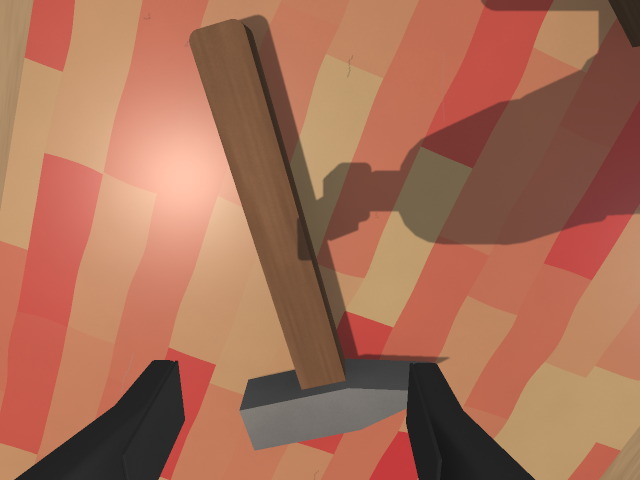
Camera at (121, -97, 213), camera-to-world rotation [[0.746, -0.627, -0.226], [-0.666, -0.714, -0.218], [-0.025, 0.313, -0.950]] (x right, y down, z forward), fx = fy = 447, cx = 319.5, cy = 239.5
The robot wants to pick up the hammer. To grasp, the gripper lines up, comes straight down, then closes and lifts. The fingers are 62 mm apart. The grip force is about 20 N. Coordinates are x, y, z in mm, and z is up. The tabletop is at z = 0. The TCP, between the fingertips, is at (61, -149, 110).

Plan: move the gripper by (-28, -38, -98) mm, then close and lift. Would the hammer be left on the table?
No.
